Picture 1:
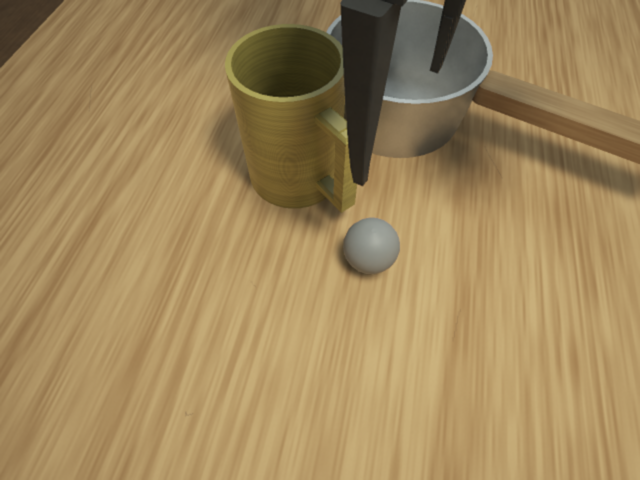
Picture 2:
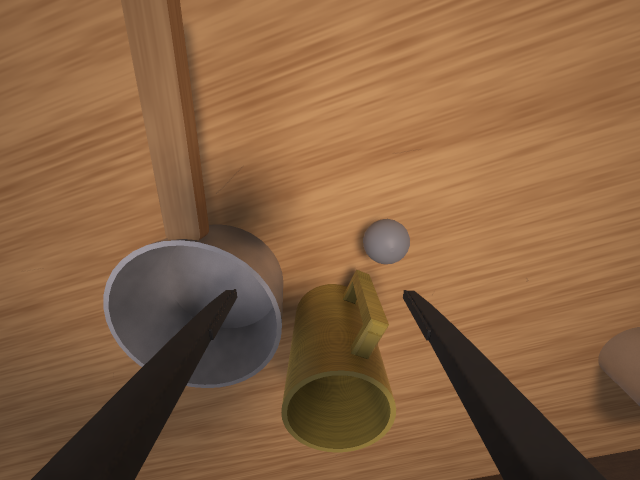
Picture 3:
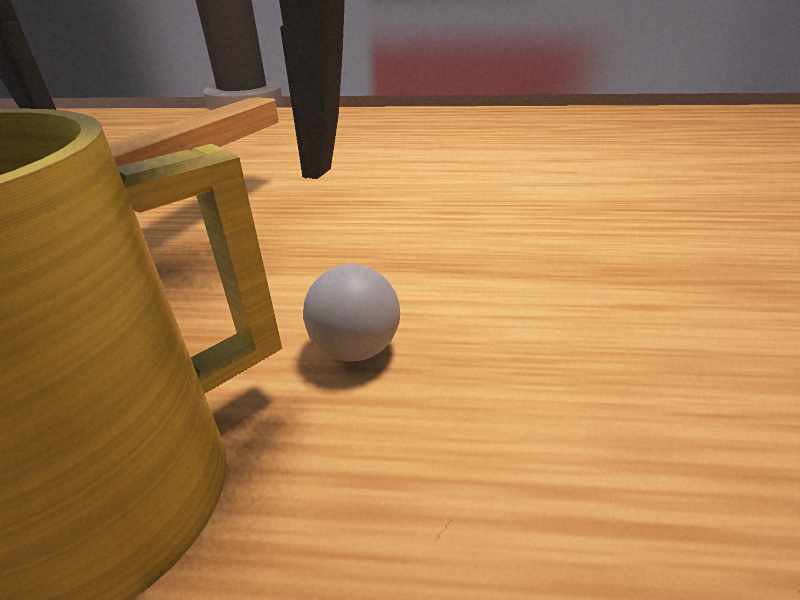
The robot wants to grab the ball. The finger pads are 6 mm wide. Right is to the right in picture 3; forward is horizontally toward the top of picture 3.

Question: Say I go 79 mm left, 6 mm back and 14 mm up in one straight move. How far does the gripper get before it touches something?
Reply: About 22 mm
